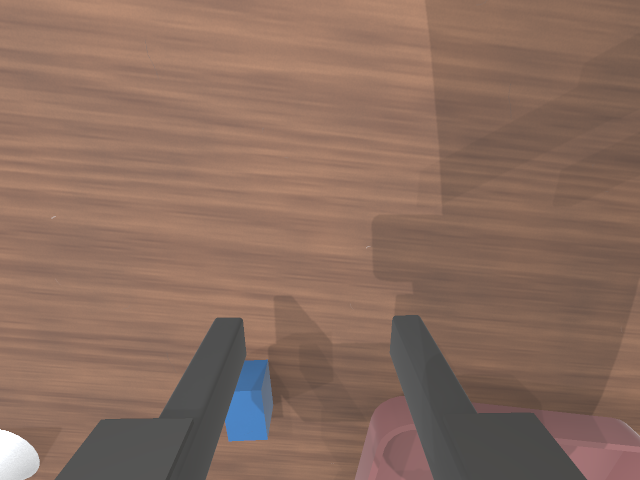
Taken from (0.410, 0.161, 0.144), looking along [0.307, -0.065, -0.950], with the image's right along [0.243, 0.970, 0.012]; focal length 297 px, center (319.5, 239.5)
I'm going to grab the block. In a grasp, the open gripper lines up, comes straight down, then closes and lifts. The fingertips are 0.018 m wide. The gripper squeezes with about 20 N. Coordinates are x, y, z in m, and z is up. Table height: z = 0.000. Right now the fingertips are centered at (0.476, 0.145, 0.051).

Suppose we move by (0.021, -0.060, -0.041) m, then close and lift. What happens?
The fingers miss it, and close on air.

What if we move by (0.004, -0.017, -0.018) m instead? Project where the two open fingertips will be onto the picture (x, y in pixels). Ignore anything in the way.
(220, 327) and (344, 326)

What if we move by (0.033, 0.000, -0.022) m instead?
(278, 366) and (391, 365)

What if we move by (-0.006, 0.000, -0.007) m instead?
(243, 313) and (384, 312)

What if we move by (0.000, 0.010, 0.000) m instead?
(271, 331) and (417, 329)

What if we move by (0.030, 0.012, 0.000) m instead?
(297, 392) and (432, 390)

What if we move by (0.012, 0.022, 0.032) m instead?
(309, 428) and (503, 425)

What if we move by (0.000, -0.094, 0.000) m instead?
(15, 388) and (154, 386)

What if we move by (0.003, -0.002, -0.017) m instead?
(250, 318) and (376, 316)
